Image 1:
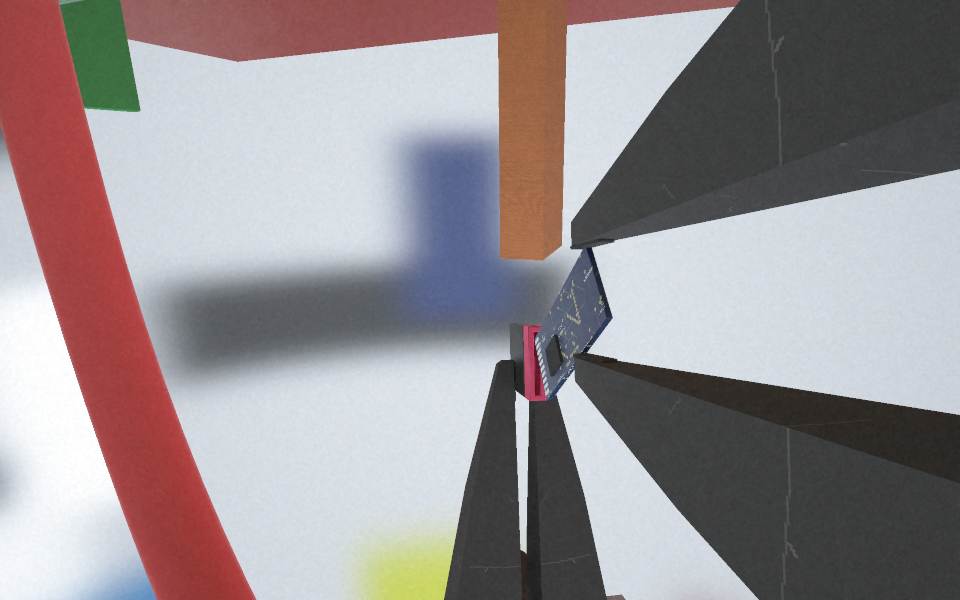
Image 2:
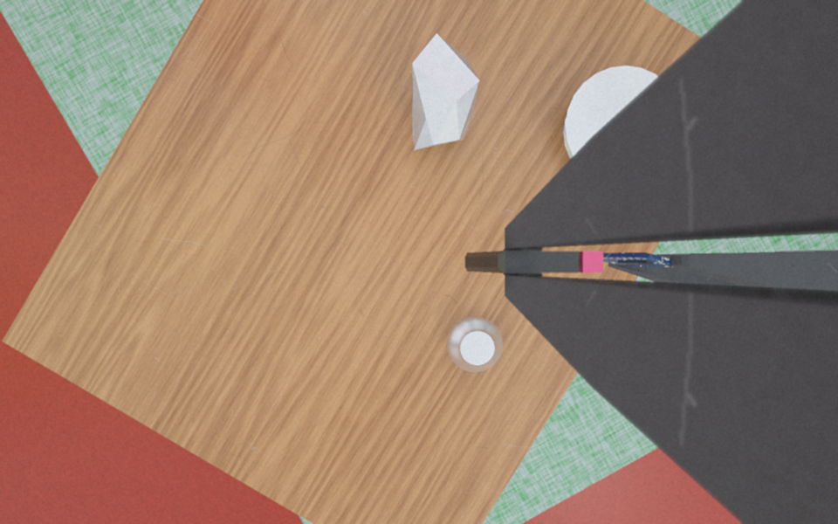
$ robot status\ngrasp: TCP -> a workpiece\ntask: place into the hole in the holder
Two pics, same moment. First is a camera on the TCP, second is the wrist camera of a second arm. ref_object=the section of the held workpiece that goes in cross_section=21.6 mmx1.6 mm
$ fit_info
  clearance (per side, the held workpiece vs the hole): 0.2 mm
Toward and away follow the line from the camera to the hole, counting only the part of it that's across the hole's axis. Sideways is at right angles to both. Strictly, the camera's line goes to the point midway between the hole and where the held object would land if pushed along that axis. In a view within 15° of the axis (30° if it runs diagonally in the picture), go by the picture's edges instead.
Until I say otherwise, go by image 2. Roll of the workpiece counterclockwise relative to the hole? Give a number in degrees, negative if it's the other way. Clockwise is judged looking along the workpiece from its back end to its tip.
0
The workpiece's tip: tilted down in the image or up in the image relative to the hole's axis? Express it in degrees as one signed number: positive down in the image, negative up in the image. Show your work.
Tip at [613, 255]
30 mm back along its center line: [639, 261]
If it were straight, that would be at [685, 255]
The difference has a component of 5.6 px down in the image
At about 2.77 px/mm, that's 5.6 / 2.77 = 2.0 mm
Its back end leans asin(2.0 / 30) = 4° that way, so its tip points up in the image
Answer: -4
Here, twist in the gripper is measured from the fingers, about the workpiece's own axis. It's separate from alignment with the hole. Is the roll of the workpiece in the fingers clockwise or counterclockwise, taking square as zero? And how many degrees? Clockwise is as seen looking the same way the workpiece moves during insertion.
clockwise, 1°
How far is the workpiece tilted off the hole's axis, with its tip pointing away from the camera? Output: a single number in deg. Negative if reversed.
-33
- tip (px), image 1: [542, 369]
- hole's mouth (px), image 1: [537, 363]
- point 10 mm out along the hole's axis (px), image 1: [545, 366]
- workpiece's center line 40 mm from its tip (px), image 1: [585, 300]
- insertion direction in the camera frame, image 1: [-0.15, 0.01, 0.99]
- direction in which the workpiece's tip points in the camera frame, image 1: [-0.17, 0.55, 0.82]
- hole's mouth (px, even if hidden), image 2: [575, 262]
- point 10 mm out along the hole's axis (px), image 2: [602, 262]
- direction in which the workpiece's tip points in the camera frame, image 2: [-0.65, -0.06, -0.76]
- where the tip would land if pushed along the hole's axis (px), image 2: [575, 255]
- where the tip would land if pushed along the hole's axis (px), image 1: [531, 363]
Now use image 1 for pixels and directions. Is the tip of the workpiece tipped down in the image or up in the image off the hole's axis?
down
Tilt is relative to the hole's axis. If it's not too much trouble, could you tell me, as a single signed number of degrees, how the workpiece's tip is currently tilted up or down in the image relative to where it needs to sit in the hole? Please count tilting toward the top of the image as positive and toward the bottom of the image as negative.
-31°
